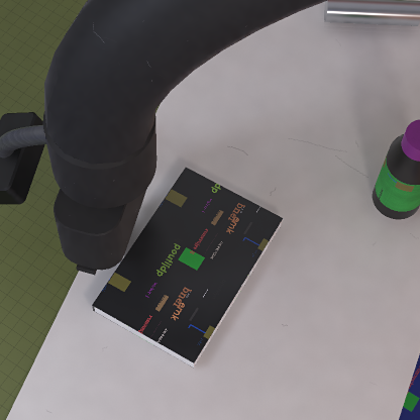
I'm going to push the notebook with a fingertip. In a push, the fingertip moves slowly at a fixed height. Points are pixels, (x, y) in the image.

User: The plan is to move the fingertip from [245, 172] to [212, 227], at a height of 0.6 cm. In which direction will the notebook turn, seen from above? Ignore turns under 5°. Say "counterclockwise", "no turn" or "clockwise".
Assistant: no turn

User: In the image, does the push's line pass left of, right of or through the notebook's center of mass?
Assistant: Through it

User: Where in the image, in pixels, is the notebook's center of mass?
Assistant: [189, 263]

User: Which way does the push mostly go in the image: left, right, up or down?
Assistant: down
